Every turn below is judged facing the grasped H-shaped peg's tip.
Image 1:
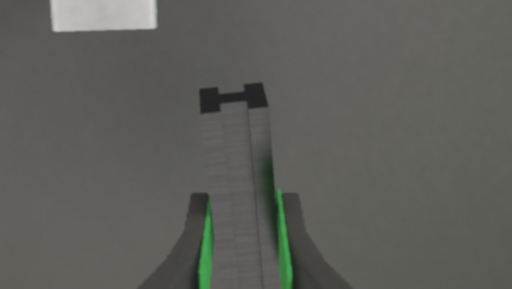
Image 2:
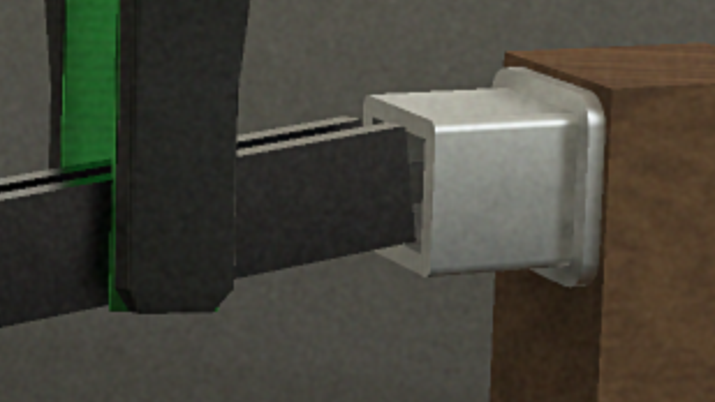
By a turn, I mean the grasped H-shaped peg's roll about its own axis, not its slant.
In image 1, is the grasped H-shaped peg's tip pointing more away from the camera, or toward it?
Toward

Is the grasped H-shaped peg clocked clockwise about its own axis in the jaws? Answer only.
No

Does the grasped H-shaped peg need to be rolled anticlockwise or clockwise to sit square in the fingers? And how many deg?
Clockwise, 4 deg

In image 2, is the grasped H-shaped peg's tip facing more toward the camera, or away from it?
Away
